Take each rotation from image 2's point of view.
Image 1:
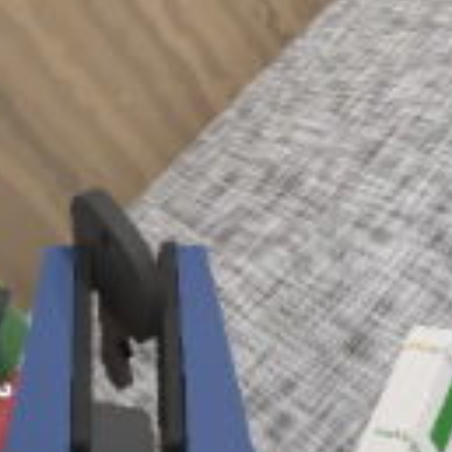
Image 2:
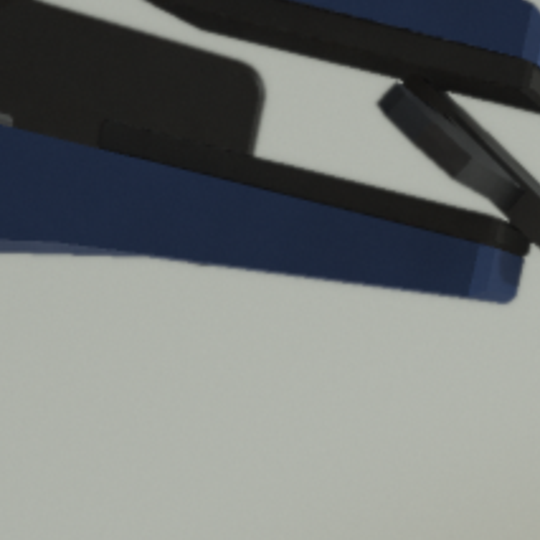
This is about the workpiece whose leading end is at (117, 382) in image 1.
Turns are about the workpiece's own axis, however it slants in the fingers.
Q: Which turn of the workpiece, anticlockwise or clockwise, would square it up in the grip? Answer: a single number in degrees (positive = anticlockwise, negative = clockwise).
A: 31
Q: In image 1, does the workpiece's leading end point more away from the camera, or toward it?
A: Away
